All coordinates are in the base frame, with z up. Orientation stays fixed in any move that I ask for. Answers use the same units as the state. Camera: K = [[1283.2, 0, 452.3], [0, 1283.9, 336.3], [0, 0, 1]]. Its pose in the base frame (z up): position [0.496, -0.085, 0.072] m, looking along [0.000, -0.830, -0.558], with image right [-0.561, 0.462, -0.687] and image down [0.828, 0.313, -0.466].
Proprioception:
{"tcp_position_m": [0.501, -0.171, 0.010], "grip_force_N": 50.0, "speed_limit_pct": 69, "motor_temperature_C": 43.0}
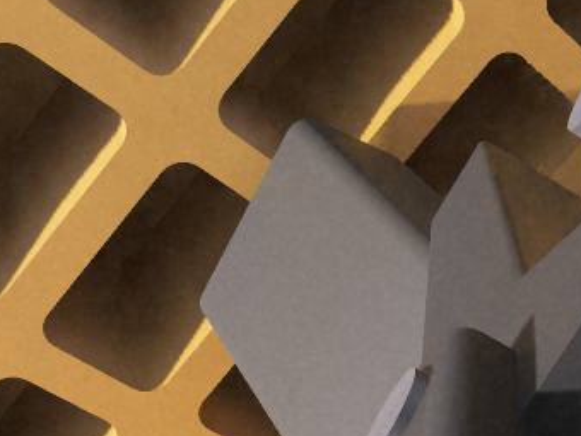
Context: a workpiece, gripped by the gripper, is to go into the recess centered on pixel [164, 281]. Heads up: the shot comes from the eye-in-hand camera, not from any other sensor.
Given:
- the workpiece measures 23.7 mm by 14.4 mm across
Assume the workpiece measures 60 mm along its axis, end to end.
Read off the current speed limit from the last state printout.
69%
